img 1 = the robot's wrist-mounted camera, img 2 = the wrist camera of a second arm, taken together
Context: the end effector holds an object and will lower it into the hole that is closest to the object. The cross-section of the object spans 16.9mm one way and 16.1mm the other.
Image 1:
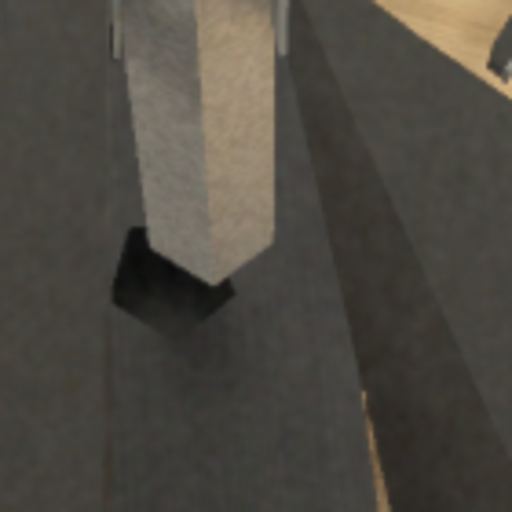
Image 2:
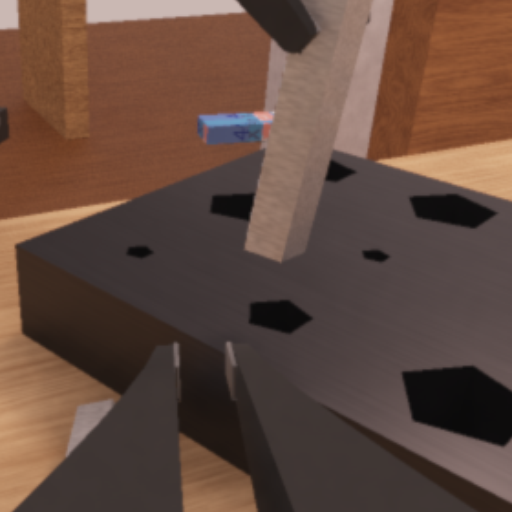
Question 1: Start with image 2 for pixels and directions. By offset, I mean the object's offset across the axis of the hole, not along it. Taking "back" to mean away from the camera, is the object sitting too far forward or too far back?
too far forward
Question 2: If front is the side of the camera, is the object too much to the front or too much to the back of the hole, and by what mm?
Too much to the front, 3.4 mm.
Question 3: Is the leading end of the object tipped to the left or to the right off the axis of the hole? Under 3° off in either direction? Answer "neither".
left
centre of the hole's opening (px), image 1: x=170, y=277
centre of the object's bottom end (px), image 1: x=210, y=226
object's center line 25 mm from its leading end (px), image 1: x=204, y=134
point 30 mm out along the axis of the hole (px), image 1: x=174, y=200
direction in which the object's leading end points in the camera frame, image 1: [0.10, 0.63, 0.77]
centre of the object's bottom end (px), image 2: x=272, y=245
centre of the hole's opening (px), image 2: x=278, y=315
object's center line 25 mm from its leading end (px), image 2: x=293, y=159
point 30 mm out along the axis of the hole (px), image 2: x=290, y=220
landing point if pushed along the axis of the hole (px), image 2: x=263, y=319
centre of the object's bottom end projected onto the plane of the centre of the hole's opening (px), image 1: x=204, y=284
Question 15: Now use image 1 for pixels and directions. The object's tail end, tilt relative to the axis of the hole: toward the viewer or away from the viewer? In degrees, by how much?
5° away
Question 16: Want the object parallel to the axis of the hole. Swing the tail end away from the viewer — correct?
no
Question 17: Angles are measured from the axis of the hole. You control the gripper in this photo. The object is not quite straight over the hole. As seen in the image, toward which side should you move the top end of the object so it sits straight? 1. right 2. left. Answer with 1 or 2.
1
